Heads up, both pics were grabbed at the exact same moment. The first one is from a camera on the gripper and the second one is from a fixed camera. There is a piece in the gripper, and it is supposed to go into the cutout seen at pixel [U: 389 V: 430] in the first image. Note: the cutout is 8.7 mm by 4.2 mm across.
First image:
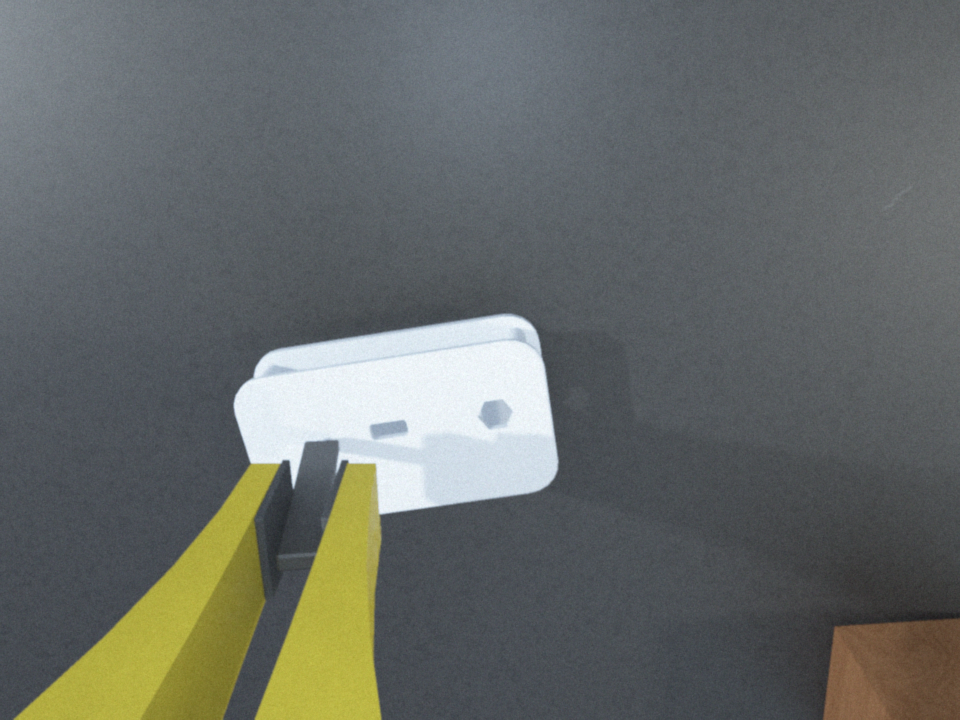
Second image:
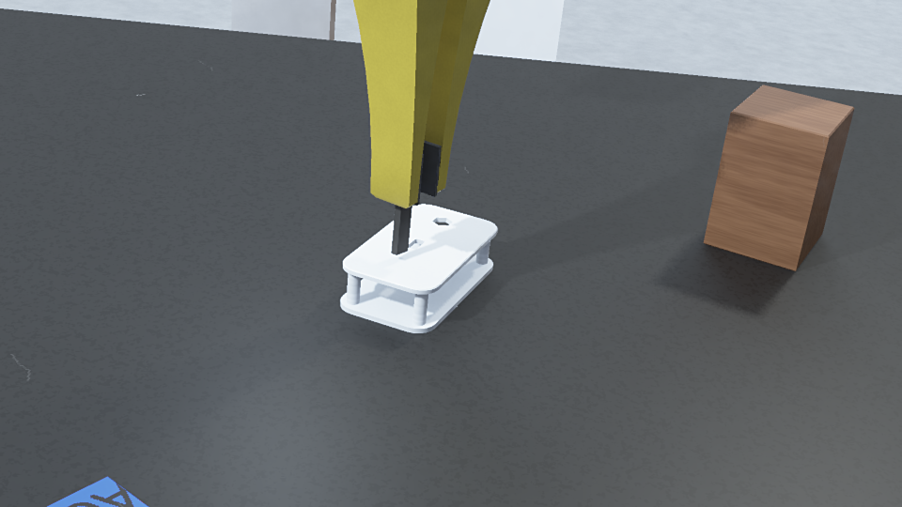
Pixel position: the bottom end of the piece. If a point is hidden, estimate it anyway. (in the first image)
(322, 446)

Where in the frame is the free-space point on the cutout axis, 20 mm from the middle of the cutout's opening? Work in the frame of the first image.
(377, 476)

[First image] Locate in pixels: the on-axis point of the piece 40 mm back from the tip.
(304, 541)

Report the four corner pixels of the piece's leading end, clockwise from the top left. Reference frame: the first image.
(306, 442), (337, 440), (337, 449), (307, 451)

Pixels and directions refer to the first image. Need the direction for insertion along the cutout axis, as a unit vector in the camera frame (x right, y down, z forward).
[0.00, -0.38, 0.93]

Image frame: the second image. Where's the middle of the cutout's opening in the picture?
(415, 243)

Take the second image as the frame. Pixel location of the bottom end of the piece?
(399, 252)

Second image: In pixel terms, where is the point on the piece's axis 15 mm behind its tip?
(403, 215)

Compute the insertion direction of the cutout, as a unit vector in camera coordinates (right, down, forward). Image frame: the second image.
[-0.10, 0.89, 0.45]

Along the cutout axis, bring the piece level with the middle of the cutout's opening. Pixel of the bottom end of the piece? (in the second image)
(399, 258)

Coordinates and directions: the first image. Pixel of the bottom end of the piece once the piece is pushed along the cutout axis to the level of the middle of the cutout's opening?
(324, 440)

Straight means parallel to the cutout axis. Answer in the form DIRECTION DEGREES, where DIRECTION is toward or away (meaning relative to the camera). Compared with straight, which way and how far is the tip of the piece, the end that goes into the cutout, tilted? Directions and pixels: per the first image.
away 6

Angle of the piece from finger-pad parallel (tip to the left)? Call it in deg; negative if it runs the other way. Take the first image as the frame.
+7

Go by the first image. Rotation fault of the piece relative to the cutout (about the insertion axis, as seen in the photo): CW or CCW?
CW

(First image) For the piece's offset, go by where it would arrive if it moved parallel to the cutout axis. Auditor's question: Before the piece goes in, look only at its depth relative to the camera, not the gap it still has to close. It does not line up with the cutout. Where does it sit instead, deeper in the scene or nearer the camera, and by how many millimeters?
Deeper in the scene, 7 mm

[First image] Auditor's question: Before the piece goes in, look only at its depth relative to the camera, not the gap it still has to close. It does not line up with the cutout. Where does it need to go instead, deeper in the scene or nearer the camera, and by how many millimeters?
Nearer the camera, 7 mm

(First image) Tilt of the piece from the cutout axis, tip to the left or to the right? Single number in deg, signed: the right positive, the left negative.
-5
